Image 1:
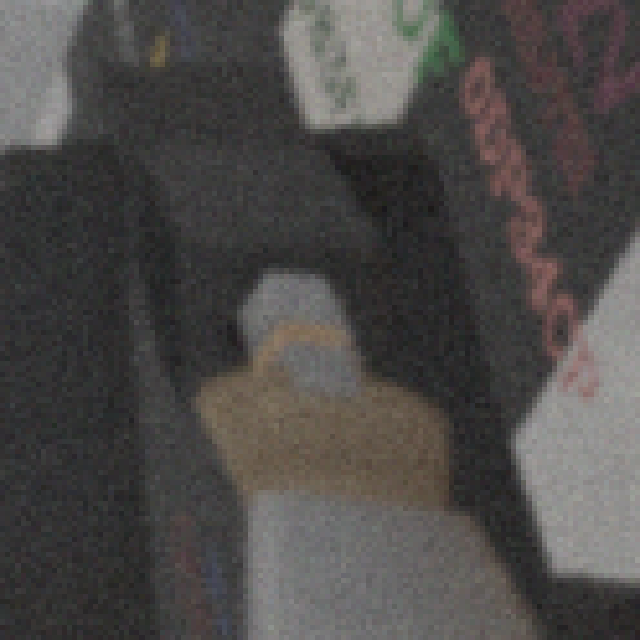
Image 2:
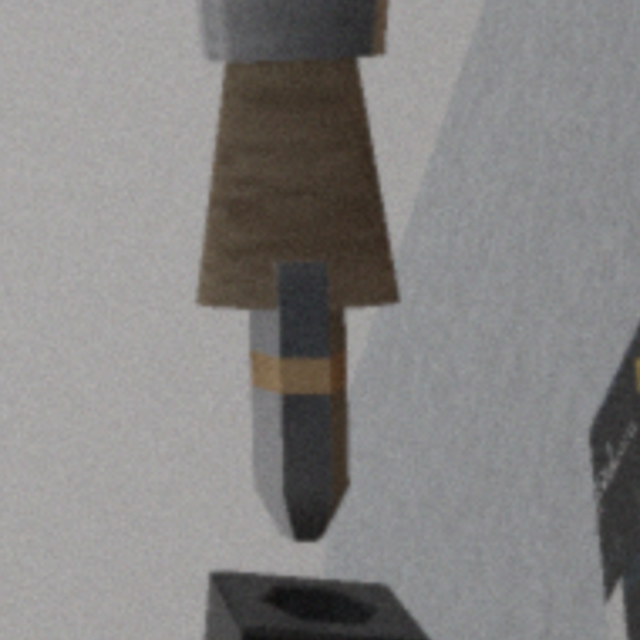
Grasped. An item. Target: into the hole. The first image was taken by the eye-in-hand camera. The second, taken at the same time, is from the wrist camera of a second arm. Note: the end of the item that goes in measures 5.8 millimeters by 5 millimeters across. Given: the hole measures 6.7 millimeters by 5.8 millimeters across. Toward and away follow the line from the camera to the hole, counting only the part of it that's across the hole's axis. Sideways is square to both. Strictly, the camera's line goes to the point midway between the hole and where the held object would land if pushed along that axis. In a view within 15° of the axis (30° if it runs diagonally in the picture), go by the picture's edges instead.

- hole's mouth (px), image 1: (284, 333)
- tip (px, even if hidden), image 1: (287, 295)
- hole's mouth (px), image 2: (319, 604)
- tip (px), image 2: (302, 536)
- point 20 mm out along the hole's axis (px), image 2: (344, 285)
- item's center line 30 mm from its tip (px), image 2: (291, 65)
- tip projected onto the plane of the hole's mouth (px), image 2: (299, 583)
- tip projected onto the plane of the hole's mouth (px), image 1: (276, 273)

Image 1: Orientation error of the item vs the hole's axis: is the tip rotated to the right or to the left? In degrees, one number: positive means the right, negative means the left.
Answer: 5

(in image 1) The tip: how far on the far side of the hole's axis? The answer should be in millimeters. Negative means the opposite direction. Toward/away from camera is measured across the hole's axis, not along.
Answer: -3.4

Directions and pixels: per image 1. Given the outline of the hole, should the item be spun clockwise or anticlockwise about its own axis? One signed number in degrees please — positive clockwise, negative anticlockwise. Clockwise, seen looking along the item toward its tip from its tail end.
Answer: -4

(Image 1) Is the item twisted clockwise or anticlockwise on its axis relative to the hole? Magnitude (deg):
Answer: clockwise, 4 deg
